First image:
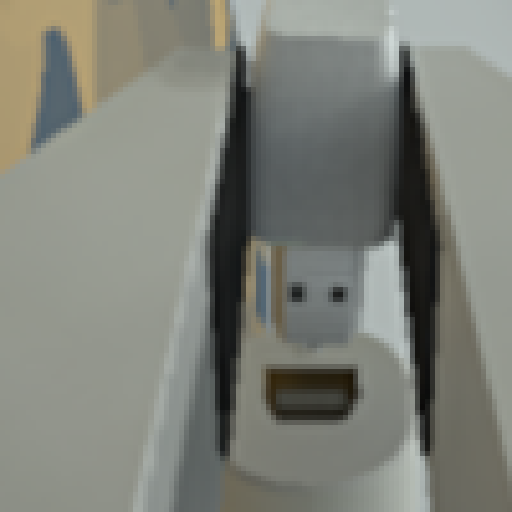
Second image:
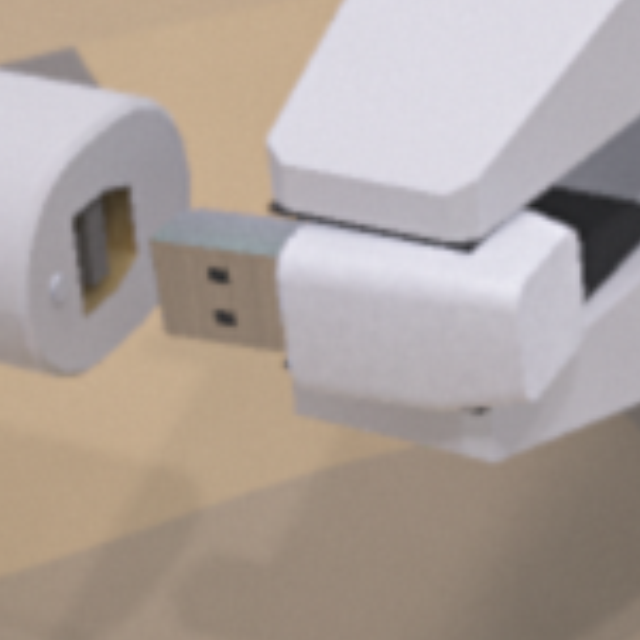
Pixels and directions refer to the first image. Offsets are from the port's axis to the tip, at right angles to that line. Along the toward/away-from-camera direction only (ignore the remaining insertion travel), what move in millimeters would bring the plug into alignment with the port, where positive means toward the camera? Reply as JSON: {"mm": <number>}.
{"mm": 1}
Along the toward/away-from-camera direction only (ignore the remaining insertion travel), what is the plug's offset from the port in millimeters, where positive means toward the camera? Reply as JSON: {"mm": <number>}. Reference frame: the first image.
{"mm": -1}
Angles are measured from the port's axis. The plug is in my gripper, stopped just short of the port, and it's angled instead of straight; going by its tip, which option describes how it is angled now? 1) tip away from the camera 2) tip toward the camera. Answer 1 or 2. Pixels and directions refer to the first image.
1
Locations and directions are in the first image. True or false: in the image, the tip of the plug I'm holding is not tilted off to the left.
False
